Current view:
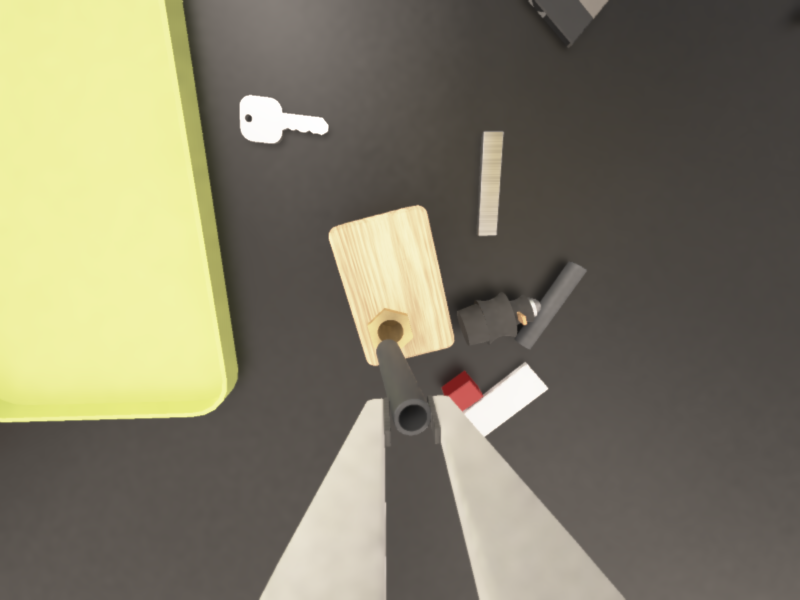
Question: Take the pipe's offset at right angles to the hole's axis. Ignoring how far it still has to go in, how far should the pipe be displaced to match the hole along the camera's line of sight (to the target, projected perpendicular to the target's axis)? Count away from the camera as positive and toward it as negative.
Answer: -6.3 mm

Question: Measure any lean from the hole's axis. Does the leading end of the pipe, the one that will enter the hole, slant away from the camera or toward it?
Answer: away

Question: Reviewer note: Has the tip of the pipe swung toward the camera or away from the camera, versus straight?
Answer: The tip has swung 6° away from the camera.

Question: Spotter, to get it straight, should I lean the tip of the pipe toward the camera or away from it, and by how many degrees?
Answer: Toward the camera, 6°

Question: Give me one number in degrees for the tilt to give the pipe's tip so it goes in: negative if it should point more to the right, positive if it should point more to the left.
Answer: -6°

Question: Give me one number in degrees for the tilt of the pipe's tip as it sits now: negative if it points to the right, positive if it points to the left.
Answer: +6°

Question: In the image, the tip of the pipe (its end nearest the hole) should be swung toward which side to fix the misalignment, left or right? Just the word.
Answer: right

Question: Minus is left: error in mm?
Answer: -1.7 mm

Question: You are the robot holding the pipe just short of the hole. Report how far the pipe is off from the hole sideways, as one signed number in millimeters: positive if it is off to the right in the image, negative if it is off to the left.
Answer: -1.7 mm

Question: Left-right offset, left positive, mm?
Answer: 1.7 mm
